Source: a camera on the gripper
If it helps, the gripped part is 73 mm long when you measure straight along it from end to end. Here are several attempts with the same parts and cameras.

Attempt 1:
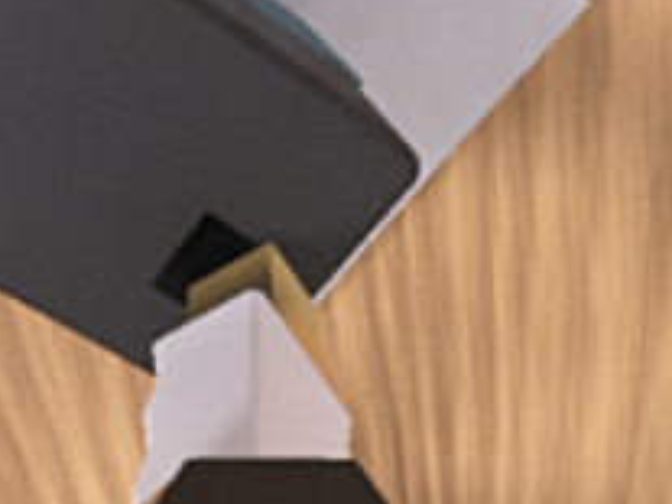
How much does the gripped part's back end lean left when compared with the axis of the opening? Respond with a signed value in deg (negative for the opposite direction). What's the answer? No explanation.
+6

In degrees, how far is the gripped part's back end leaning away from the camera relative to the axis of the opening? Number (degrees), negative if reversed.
+3

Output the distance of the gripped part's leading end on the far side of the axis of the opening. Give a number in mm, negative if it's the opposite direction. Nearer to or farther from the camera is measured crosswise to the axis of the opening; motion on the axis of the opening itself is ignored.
+3.8

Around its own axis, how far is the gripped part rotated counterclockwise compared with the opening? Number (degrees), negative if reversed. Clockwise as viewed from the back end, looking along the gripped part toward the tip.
-20

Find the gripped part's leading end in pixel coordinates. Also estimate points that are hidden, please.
[255, 298]

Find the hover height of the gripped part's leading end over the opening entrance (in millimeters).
1.0 mm

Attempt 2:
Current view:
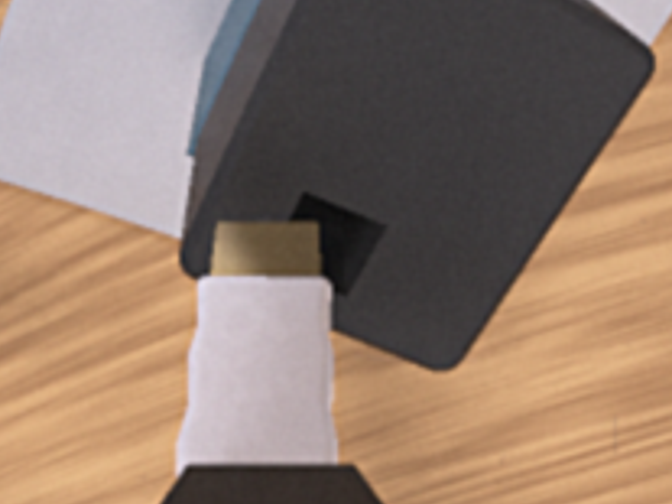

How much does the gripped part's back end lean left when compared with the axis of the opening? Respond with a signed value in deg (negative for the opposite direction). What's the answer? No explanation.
+2

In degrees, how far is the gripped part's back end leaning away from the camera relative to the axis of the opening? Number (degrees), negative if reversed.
+5

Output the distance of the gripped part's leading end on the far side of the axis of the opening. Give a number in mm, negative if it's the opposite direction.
-4.0

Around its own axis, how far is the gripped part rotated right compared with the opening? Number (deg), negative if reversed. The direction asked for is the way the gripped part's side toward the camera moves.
-23

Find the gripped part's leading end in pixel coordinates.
[267, 261]

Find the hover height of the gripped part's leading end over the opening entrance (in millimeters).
12.0 mm

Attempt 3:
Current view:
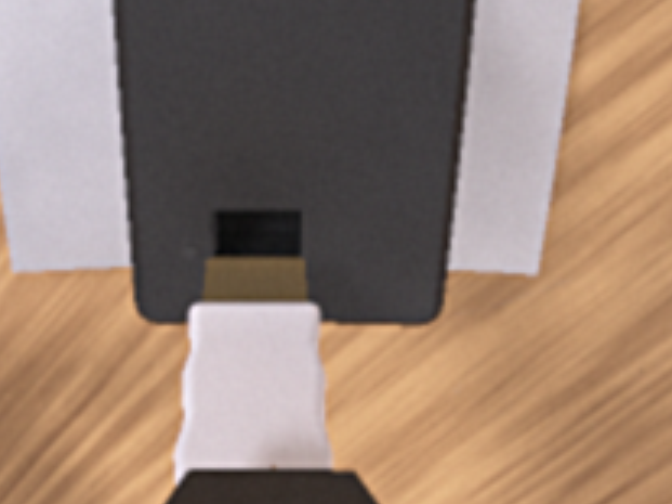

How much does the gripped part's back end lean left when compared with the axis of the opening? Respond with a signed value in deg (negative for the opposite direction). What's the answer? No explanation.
0

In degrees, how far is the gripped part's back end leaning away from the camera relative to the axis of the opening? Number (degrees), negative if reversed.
0

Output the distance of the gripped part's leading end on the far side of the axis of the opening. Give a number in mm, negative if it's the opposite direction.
0.0

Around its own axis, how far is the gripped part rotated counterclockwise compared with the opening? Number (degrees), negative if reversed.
0

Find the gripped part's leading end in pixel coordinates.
[255, 298]

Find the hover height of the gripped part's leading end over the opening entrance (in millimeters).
13.8 mm

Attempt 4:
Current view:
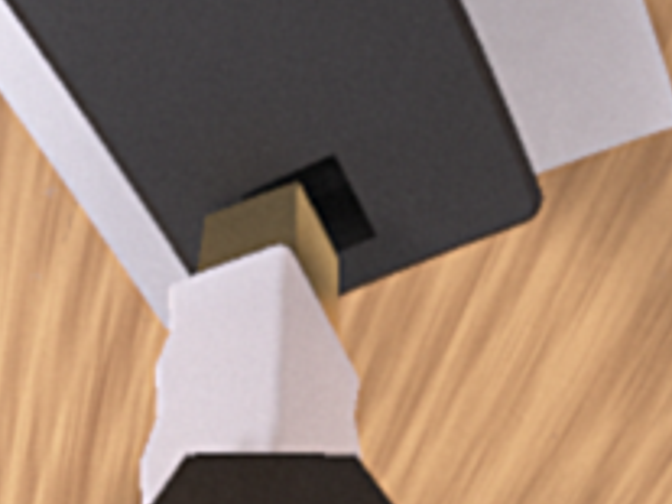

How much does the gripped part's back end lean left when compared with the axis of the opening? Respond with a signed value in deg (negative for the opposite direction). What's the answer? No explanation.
+3

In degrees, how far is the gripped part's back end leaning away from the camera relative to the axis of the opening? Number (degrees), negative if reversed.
+8

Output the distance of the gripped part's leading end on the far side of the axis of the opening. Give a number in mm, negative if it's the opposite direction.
+1.7

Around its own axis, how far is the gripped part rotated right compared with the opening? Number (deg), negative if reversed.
+3

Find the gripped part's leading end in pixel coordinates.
[272, 234]

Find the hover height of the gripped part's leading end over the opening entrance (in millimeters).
1.3 mm

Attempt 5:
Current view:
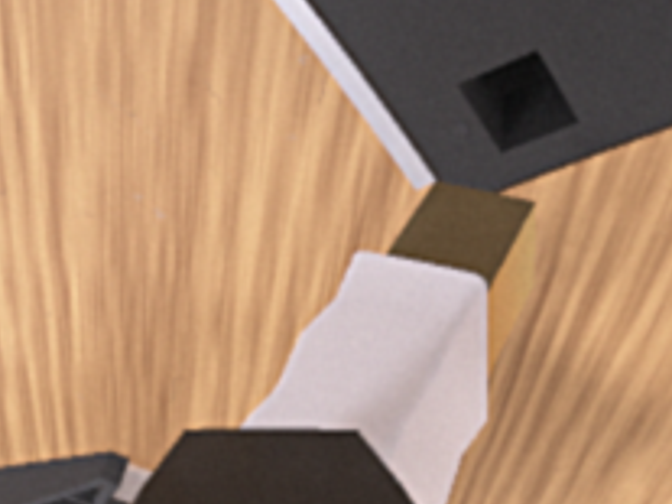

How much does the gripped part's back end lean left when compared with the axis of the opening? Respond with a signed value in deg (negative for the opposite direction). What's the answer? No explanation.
+16

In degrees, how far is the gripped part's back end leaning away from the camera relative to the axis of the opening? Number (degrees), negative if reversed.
+4

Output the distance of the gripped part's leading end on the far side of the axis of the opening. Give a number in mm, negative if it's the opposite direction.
+2.0

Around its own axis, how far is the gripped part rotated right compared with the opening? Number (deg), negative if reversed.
+29

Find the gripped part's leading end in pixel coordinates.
[486, 230]

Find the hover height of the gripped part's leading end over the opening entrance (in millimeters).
29.7 mm

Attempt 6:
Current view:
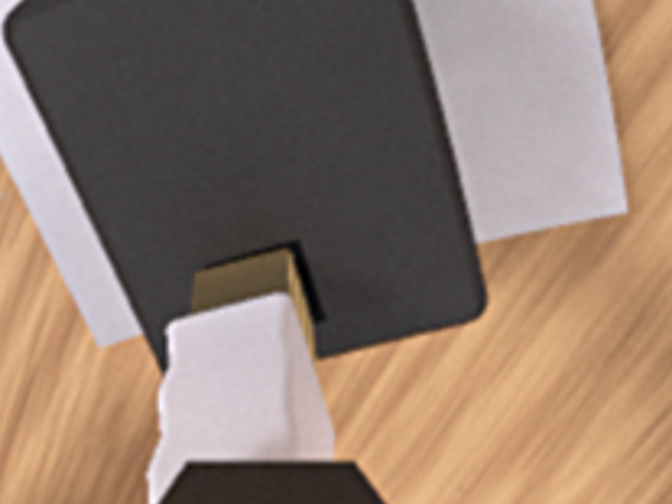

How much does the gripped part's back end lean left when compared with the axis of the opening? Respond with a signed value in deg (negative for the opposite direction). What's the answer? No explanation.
0

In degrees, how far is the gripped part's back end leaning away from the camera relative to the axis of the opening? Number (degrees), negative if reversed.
0

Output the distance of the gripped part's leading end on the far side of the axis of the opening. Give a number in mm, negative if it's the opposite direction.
+0.3

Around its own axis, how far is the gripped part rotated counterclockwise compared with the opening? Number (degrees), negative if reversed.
-2

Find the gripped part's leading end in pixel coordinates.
[255, 298]

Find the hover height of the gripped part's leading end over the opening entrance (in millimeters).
0.7 mm

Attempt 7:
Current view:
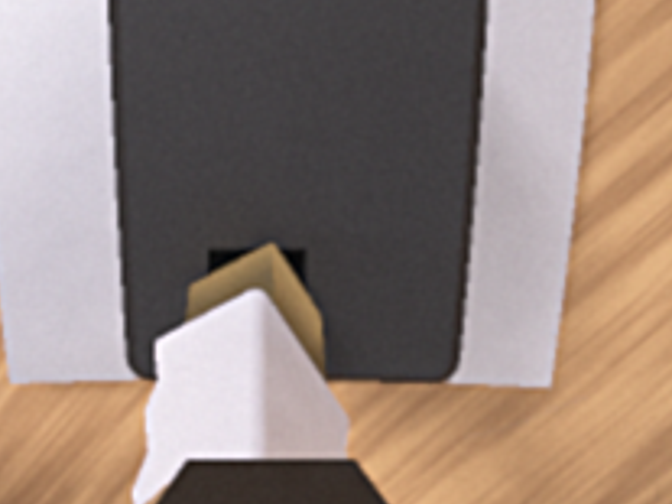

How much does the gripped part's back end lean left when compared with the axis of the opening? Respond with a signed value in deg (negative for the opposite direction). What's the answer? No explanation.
-1

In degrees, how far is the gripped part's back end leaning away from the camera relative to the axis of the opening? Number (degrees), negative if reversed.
+10

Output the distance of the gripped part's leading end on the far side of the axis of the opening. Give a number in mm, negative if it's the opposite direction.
+0.1

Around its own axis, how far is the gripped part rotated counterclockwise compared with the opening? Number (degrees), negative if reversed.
+31

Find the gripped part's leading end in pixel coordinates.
[255, 298]

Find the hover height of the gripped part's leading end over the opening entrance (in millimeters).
1.4 mm

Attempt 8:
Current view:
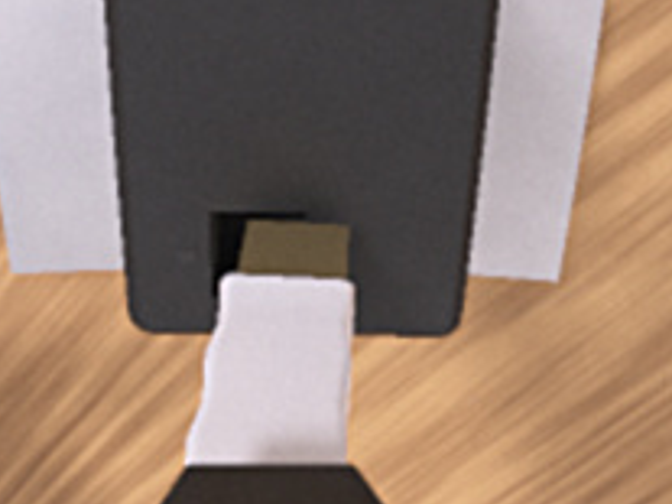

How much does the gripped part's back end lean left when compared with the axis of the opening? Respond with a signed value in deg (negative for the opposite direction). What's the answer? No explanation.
+4

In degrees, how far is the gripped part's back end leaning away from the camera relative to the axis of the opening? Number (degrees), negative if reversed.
+5

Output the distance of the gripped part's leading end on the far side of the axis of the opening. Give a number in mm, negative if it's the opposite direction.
-0.7

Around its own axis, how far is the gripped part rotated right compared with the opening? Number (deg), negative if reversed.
0

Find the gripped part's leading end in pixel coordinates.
[298, 262]

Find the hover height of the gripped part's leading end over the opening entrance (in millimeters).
3.6 mm
